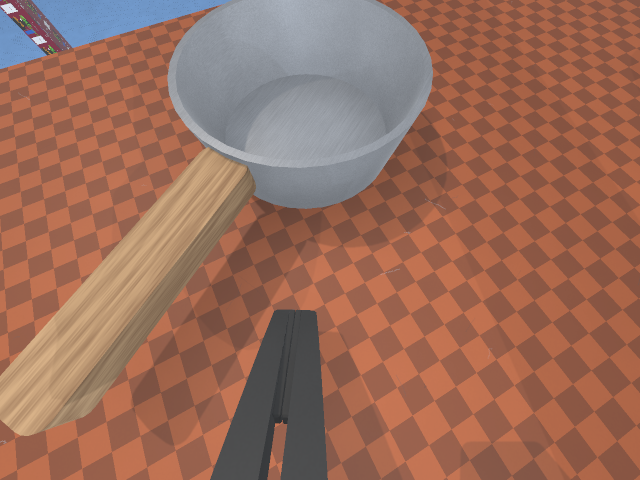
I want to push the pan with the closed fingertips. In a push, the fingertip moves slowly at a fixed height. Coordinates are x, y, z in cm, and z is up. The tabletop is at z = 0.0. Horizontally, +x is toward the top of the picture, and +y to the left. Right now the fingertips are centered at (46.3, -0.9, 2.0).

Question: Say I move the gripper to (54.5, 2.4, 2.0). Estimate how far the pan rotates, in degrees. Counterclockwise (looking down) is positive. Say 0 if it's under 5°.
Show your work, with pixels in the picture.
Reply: The push goes from (295, 313) to (237, 147).
In the picture, it goes mostly up.
The center of mass is at (297, 121). Projected to the push's height, it's at (296, 117).
The push's line passes left of the center of mass.
Pushing up, left of the center of mass, turns it clockwise.
Answer: -25

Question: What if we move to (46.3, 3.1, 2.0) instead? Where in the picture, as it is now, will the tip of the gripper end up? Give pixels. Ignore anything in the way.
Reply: (195, 313)
